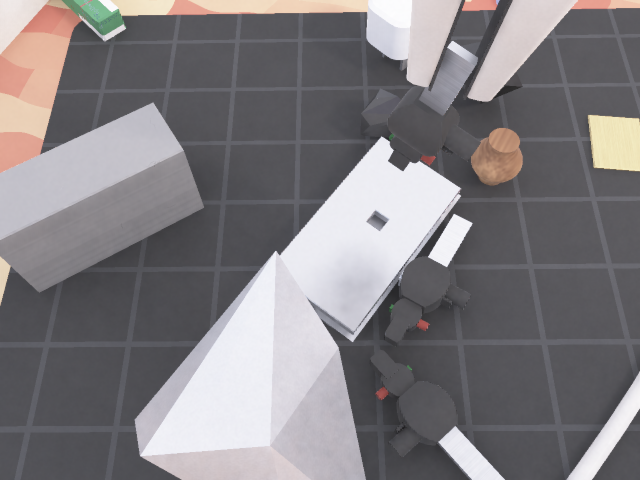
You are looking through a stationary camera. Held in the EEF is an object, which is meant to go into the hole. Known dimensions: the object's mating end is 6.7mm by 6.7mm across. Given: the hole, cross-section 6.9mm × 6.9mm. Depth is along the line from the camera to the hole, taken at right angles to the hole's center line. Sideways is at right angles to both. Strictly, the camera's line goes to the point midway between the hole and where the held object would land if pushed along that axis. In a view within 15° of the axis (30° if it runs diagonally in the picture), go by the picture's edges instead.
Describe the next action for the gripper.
Swing the object's rear end 5 degrees to the left and 4 degrees further from the camera, pivoting on its tip. Turn it 2 degrees clockwise, as seen from its rear end. Then push it straight in.
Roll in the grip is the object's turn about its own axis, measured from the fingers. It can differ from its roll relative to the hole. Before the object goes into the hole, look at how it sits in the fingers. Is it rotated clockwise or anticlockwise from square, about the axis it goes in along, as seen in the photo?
It's rotated clockwise from square.
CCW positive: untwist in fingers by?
+20°
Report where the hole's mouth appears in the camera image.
(377, 220)
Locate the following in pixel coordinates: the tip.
(399, 161)
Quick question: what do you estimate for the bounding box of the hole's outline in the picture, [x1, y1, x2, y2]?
[366, 210, 388, 230]
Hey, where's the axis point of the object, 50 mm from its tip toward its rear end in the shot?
(444, 84)
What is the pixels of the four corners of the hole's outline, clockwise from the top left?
(375, 210), (388, 219), (379, 230), (366, 221)
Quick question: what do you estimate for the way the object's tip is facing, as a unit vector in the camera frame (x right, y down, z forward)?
[-0.14, 0.31, 0.94]
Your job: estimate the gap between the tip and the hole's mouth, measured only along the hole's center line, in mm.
48.7 mm
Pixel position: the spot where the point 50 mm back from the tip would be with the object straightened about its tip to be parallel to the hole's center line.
(432, 70)
